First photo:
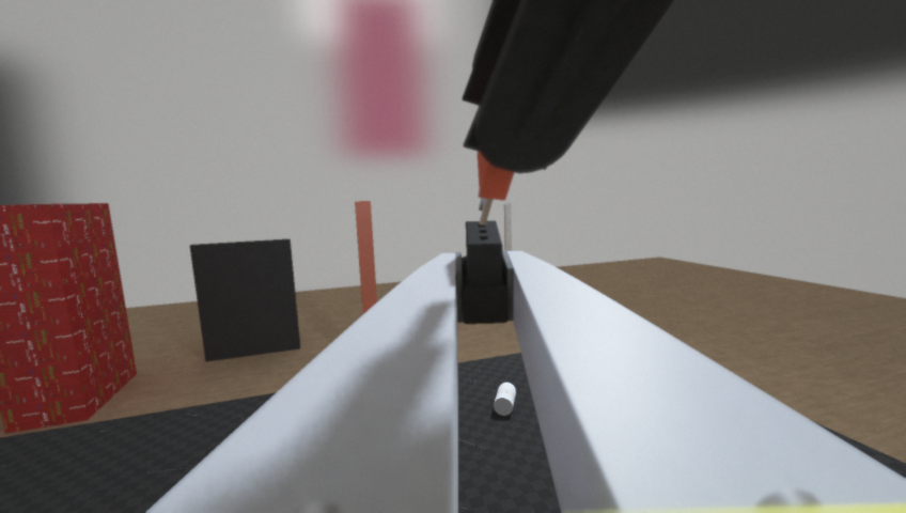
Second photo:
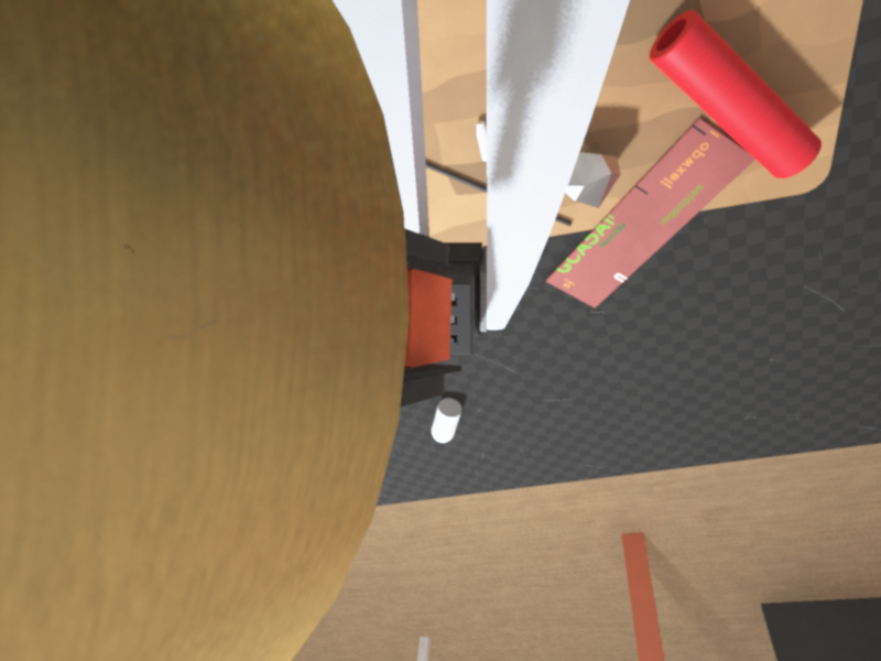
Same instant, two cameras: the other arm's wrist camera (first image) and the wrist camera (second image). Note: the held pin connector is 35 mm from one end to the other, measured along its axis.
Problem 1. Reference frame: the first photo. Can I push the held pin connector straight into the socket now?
Not yet. Tilt the held pin connector's tail end 11.6 degrees left and 27.3 degrees away from the camera, pivoting on its tip. Move the held pin connector 4.4 mm away from the camera. Then slide it straight in.
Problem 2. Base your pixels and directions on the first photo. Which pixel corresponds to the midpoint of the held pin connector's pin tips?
(481,208)
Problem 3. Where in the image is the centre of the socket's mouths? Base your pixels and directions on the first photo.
(482,231)
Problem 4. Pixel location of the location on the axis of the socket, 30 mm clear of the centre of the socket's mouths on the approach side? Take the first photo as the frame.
(481,119)
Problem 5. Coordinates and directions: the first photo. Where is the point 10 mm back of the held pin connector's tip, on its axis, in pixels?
(489,179)
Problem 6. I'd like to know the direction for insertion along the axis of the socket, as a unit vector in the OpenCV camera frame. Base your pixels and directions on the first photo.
[0.03, 0.91, 0.41]
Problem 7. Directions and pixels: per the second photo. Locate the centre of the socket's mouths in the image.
(452,320)
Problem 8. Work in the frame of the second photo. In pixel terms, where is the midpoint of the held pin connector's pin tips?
(450,319)
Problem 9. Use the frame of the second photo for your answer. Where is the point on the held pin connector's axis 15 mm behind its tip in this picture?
(430,318)
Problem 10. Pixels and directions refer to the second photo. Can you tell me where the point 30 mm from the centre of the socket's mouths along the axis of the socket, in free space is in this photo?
(439,392)
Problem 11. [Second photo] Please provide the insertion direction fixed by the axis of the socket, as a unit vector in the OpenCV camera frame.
[0.11, -0.48, 0.87]
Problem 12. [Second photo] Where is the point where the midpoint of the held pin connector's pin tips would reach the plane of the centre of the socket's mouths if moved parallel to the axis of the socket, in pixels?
(454,303)
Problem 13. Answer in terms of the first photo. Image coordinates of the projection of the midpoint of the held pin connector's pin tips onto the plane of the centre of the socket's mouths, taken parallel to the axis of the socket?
(481,237)
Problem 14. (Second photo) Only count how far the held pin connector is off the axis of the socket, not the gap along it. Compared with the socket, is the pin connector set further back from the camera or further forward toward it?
Further forward
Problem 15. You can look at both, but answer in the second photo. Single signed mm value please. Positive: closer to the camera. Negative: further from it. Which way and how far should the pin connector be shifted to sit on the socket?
-4.4
